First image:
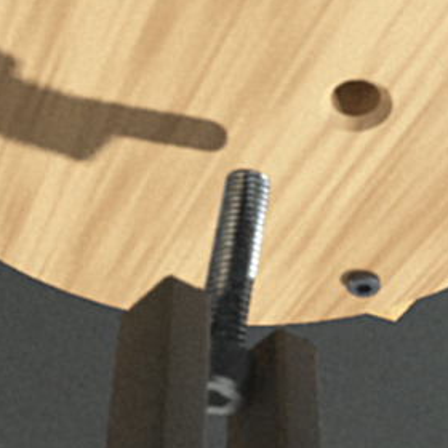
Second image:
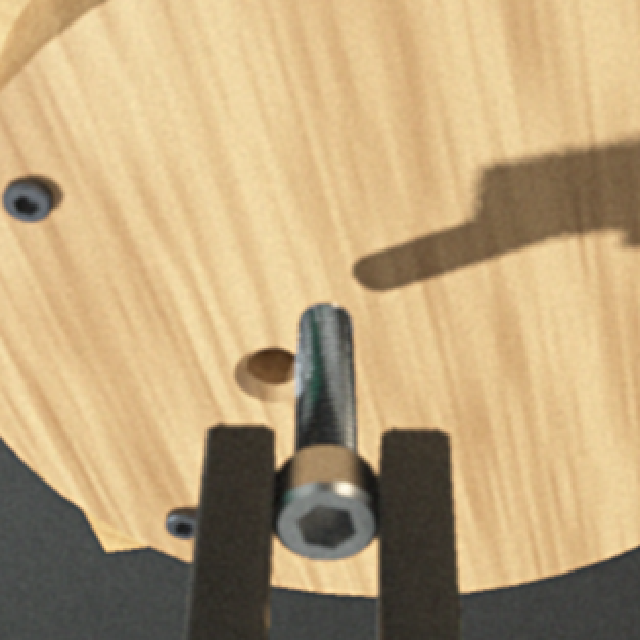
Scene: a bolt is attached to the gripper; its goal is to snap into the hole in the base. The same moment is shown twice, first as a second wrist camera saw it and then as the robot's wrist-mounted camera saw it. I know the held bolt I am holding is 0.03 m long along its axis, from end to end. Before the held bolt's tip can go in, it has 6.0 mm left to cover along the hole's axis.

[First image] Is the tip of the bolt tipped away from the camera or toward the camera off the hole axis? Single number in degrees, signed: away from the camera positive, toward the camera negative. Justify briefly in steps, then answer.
Tip at [248, 180]
30 mm back along its center line: [208, 397]
If it were straight, that would be at [239, 383]
The difference has a component of 17.5 px away from the camera
At about 5.01 px/mm, that's 17.5 / 5.01 = 3.5 mm
Its rear end leans asin(3.5 / 30) = 7° that way, so its tip points toward the camera
Answer: -7
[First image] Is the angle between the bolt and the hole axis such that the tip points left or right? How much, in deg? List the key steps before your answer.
Tip at [248, 180]
30 mm back along its center line: [208, 397]
If it were straight, that would be at [239, 383]
The difference has a component of 32.9 px left
At about 9.14 px/mm, that's 32.9 / 9.14 = 3.6 mm
Its rear end leans asin(3.6 / 30) = 7° that way, so its tip points right
Answer: right, 7°
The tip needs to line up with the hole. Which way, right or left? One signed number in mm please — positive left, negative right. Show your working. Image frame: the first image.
Tip at [248, 180], hole at [355, 105]
Gap along the axis ≈ 6.0 mm
Pushed straight in, it lands at [249, 147]
Its miss has a component of 106.6 px left
Scale that way ≈ 7.78 px/mm
Offset = 106.6 / 7.78 = 13.7 mm
Answer: -13.7
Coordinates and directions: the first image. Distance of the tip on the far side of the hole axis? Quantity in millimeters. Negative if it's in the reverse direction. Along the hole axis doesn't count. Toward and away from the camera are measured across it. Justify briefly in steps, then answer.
The first image: tip at [248, 180], hole at [355, 105]
The second image: tip at [325, 323], hole at [274, 375]
Let g be the gap along the axis, d the offset away from the first image's camera, and s the offset to the right in the first image
s ≈ -13.7 mm
In the first image it looks 8.7 mm out along the axis: 0.68 g + 0.73 d + 0.06 s = 8.7
In the second image it looks -5.7 mm out along the axis: 0.73 g - 0.5 d + 0.47 s = -5.7
Solving: g = 6.1 mm, d = 7.4 mm
Answer: 7.4
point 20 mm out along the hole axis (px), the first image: [363, 226]
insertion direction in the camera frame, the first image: [0.05, -0.71, 0.70]
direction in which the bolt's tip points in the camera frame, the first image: [0.16, -0.79, 0.60]
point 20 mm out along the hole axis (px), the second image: [265, 517]
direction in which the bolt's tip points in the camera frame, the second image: [-0.01, -0.52, 0.85]
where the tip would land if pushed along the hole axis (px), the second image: [326, 284]
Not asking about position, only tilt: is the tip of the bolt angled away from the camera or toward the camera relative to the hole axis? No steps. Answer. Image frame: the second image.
away
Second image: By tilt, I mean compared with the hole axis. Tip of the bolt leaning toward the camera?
No
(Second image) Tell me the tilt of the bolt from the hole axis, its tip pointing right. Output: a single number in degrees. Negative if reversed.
-1
